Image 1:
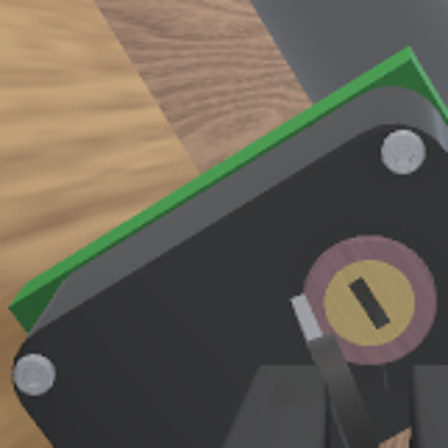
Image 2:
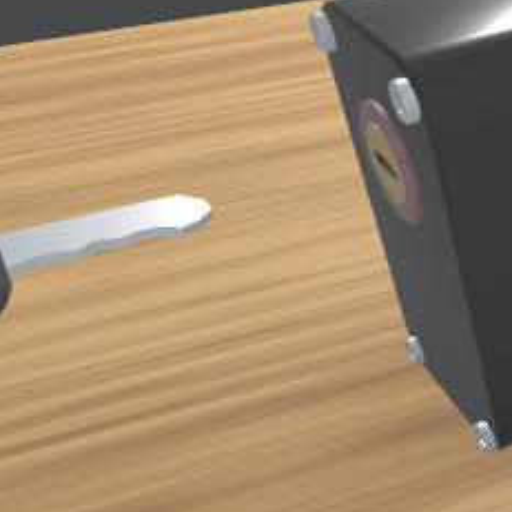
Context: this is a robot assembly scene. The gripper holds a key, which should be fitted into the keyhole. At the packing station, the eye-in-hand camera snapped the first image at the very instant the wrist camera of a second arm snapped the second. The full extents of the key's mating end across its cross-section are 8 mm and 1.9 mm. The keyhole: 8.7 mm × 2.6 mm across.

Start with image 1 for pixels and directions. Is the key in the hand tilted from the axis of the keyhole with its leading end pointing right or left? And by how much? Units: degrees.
Left, 11°
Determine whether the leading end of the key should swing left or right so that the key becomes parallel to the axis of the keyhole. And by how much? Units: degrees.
Right, 11°
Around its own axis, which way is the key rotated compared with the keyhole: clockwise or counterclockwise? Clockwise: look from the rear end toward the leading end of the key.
Clockwise
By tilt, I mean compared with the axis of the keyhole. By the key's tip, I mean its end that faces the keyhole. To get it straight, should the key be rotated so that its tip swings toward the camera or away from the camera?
Away from the camera
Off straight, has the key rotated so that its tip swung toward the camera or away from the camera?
Toward the camera
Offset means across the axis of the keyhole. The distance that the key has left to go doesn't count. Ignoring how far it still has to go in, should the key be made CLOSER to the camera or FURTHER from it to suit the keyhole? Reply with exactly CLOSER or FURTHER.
FURTHER
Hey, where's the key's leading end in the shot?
(303, 314)
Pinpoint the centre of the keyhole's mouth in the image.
(369, 303)
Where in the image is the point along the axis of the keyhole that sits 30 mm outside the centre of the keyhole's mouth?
(369, 370)
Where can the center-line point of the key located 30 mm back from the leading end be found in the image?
(342, 404)
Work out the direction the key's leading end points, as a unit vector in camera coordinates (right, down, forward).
[-0.19, -0.40, 0.89]
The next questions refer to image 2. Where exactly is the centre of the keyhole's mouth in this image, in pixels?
(386, 164)
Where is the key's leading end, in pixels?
(209, 209)
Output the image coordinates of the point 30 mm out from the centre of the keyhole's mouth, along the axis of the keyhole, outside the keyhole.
(201, 221)
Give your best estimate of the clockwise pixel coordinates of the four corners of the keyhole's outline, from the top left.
(374, 148), (394, 167), (398, 181), (378, 162)
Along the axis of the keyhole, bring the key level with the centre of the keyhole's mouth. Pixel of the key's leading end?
(367, 161)
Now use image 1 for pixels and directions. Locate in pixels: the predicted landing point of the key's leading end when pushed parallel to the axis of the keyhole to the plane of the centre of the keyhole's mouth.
(310, 258)
